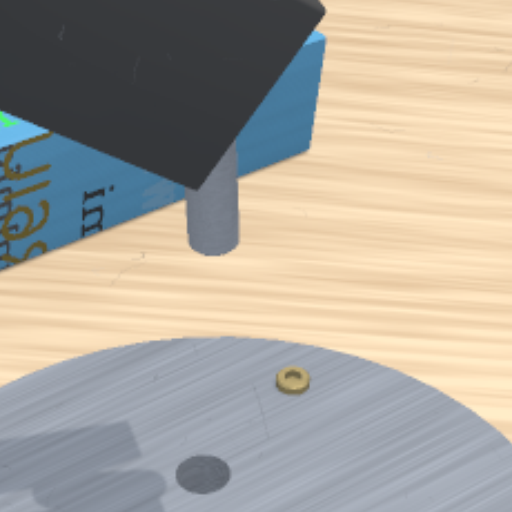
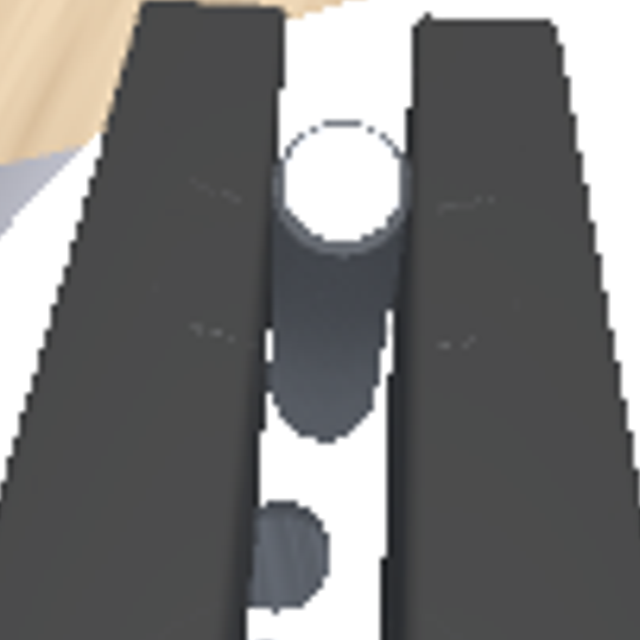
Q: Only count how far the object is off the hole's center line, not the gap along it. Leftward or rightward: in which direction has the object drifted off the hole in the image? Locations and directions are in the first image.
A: Rightward
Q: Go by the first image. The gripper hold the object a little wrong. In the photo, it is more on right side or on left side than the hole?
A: Right side
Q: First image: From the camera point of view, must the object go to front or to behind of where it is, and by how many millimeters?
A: To behind, 1.5 mm
